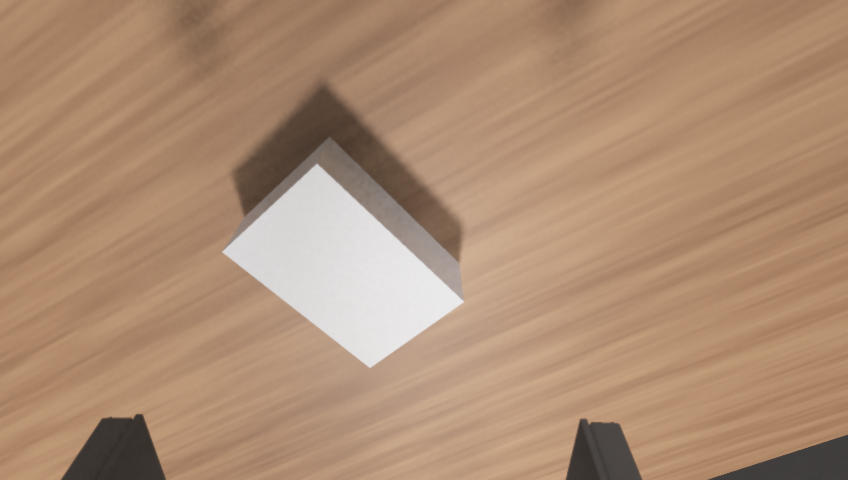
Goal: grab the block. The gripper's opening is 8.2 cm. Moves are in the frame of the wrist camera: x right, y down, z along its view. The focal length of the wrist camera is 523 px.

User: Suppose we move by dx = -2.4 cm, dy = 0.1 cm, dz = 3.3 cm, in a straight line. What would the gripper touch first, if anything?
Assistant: Nothing

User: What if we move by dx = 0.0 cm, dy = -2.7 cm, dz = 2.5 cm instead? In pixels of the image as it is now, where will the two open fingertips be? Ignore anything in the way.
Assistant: (209, 301) and (542, 305)

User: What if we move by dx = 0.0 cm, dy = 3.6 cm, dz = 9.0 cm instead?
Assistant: (281, 451) and (502, 453)

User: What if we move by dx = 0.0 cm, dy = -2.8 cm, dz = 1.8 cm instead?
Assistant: (197, 299) and (548, 304)
